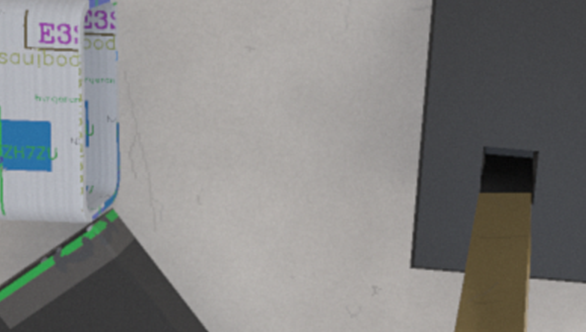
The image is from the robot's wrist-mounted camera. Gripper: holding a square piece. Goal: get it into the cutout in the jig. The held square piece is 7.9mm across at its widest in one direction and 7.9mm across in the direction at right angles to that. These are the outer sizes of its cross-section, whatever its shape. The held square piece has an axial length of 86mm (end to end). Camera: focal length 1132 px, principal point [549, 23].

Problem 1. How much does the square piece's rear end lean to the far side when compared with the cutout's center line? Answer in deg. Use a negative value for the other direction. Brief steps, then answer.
Tip at [505, 217]
30 mm back along its center line: [495, 303]
If it were straight, that would be at [500, 291]
The difference has a component of 11.5 px to the far side
At about 7.51 px/mm, that's 11.5 / 7.51 = 1.5 mm
Its rear end leans asin(1.5 / 30) = 3° that way, so its tip points to the near side
So: 3

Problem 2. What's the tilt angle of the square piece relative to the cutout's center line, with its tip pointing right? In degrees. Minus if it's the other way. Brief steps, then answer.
Tip at [505, 217]
30 mm back along its center line: [495, 303]
If it were straight, that would be at [500, 291]
The difference has a component of 3.6 px left
At about 7.89 px/mm, that's 3.6 / 7.89 = 0.5 mm
Its rear end leans asin(0.5 / 30) = 1° that way, so its tip points right
So: 1

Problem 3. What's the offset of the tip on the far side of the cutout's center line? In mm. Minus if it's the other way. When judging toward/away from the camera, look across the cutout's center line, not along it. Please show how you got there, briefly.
Tip at [505, 217], cutout at [508, 175]
Gap along the axis ≈ 10.9 mm
Pushed straight in, it lands at [506, 195]
Its miss has a component of 20.3 px to the far side
Scale that way ≈ 5.96 px/mm
Offset = 20.3 / 5.96 = 3.4 mm
So: 3.4

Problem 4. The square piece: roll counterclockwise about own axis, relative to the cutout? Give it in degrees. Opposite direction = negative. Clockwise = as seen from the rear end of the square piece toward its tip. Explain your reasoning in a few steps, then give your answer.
Across its tip, its midline runs from [479, 217] to [531, 217]
Matched to the cutout, that would run from [479, 214] to [530, 219]
So it's rolled about 6° counterclockwise
So: 6
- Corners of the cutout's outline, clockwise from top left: [483, 146], [538, 151], [533, 204], [478, 199]
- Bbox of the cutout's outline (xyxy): [478, 146, 538, 204]
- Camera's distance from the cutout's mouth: 18.5 cm
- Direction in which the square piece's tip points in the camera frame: [0.00, -0.20, 0.98]
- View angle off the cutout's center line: 16°
